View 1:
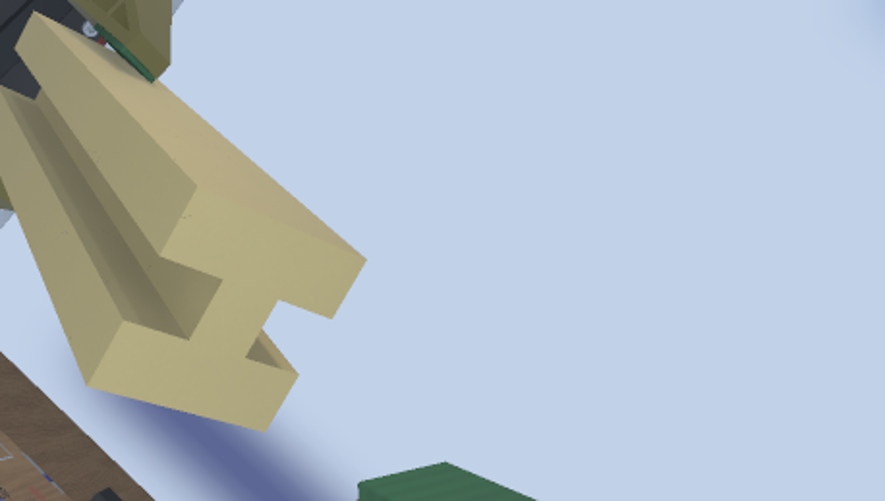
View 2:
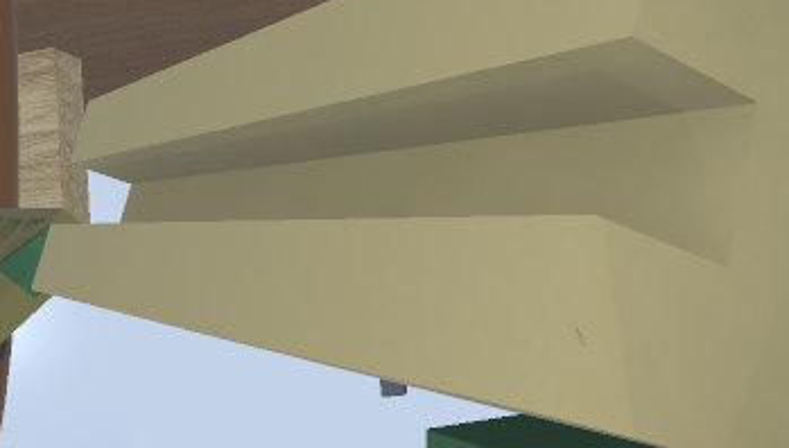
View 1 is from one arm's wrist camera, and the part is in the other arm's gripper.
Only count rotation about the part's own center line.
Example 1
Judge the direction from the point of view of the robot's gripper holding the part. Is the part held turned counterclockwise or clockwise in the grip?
clockwise
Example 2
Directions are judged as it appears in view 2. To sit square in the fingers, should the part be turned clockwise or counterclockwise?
counterclockwise
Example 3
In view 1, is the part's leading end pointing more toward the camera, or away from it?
toward
